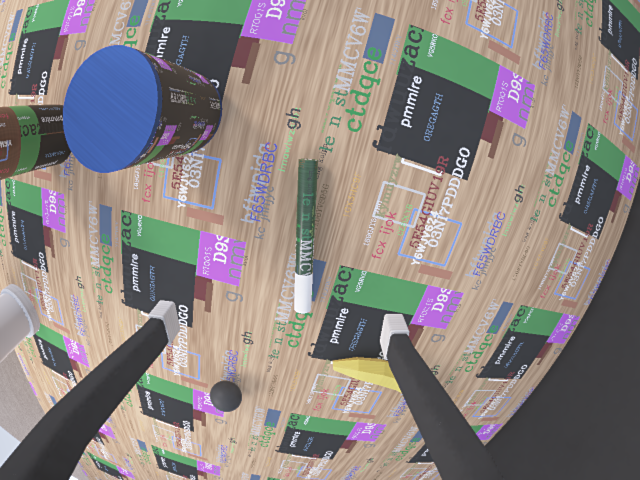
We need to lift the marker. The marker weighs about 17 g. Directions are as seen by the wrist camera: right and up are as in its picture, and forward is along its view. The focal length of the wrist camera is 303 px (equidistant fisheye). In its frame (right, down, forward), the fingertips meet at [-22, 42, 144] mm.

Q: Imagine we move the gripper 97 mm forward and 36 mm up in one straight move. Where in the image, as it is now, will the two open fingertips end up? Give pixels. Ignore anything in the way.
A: [229, 244] and [358, 249]

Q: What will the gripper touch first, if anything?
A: Nothing
